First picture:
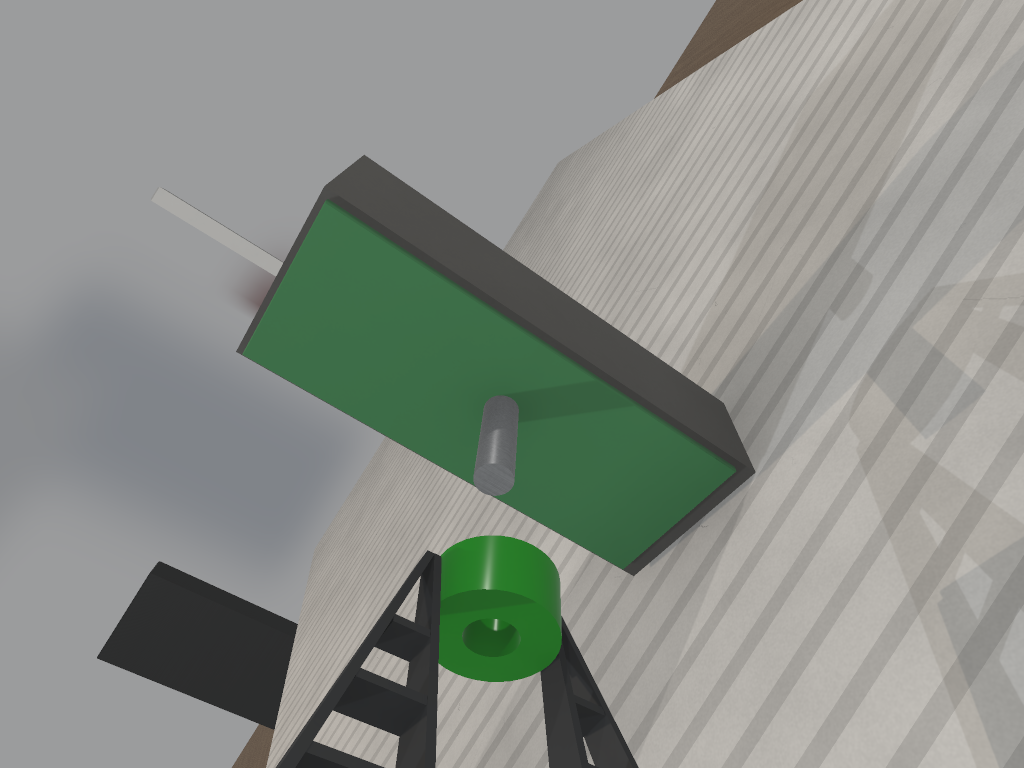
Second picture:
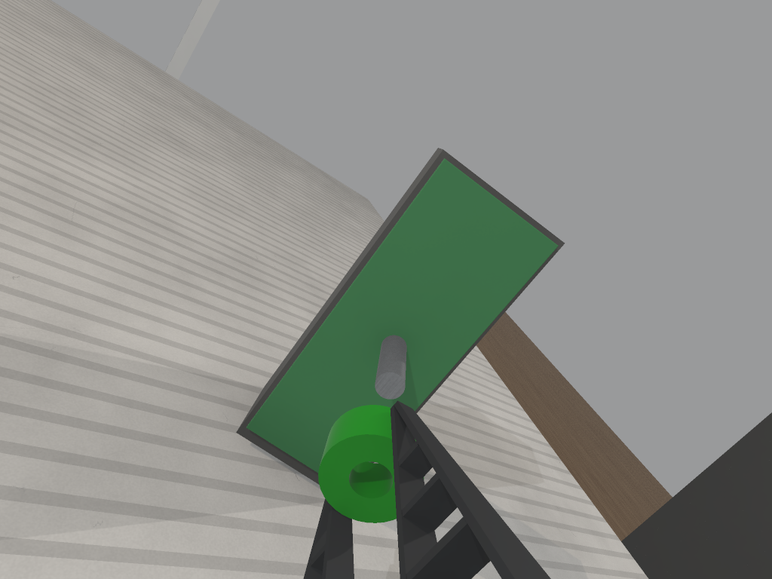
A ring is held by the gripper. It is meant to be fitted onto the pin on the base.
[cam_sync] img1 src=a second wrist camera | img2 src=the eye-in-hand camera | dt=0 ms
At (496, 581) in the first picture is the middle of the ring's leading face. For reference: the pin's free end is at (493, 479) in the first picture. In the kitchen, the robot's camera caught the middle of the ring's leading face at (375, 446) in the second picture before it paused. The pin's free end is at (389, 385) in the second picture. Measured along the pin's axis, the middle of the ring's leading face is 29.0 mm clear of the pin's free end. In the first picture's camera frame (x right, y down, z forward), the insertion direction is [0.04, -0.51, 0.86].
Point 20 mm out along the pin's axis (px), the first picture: (487, 540)
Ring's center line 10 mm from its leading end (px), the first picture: (492, 622)
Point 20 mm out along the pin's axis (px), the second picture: (386, 420)
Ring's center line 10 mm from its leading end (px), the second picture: (372, 471)
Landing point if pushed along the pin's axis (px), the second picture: (382, 392)
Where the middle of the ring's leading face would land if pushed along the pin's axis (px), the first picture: (503, 488)
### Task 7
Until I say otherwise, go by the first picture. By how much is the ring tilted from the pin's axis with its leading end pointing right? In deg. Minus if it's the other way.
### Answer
0.0
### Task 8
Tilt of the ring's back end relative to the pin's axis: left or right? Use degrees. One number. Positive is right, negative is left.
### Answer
0.0
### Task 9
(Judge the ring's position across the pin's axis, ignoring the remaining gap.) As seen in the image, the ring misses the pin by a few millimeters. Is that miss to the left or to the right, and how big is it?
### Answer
To the right, 2.6 mm
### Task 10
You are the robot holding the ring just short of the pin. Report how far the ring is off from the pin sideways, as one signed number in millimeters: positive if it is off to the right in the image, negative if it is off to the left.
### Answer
+2.6 mm
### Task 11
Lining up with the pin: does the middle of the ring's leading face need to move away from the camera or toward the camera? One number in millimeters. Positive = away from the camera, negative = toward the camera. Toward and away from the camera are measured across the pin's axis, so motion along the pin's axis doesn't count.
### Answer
-2.3
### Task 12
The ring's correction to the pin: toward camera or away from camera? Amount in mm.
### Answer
Toward camera, 2.3 mm.
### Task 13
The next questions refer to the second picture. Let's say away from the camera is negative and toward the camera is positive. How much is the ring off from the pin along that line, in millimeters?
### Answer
-2.6 mm
